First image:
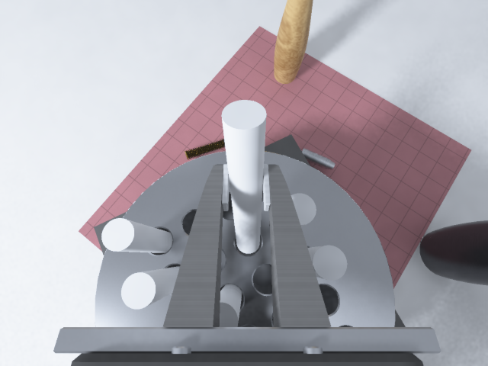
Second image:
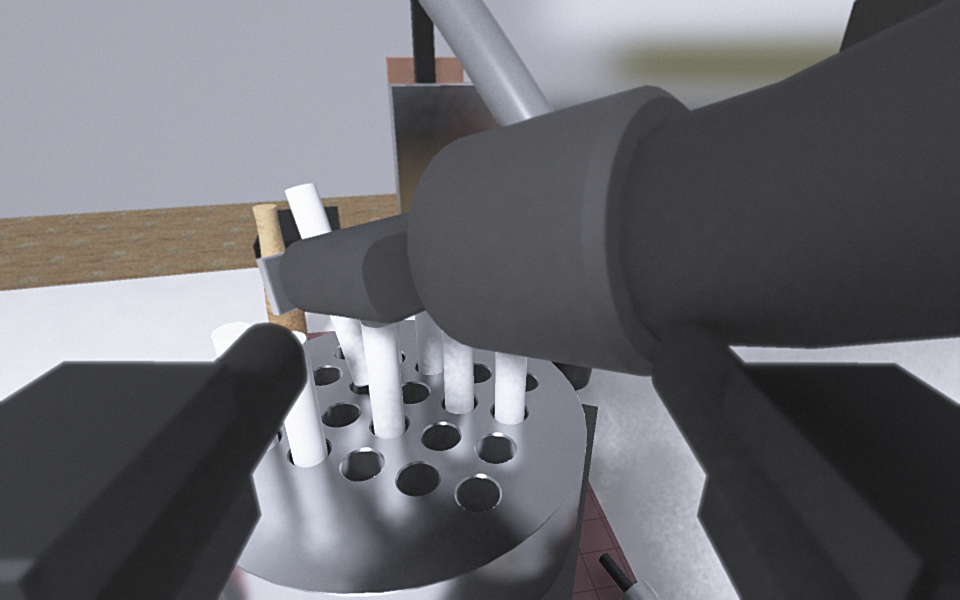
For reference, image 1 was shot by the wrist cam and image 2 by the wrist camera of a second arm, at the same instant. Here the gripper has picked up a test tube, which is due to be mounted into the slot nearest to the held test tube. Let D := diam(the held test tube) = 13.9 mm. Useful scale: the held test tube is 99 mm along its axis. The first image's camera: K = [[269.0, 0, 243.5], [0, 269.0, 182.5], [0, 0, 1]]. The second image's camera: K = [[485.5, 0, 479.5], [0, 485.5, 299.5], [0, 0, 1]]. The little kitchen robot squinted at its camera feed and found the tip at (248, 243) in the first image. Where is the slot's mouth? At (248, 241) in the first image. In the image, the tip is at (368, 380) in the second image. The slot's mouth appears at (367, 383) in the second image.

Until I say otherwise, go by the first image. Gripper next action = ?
Tilt the test tube's top 21° toward the bottom of the picture, pivoting on its tip. Move the test tube 1.2 mm toward the top of the picture. Then push it straight in.
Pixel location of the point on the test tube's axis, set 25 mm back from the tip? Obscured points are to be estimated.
(247, 224)
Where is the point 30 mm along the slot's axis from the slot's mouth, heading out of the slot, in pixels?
(248, 238)
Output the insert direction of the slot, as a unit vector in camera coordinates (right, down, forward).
[0.01, 0.26, 0.97]
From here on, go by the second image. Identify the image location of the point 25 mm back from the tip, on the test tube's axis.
(352, 334)
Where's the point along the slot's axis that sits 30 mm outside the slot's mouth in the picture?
(360, 332)
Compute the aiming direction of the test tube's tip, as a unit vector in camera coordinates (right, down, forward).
[0.27, 0.94, 0.21]
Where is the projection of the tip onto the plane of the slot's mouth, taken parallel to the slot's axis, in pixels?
(368, 384)
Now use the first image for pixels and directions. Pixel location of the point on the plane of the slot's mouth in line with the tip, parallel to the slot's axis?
(248, 243)
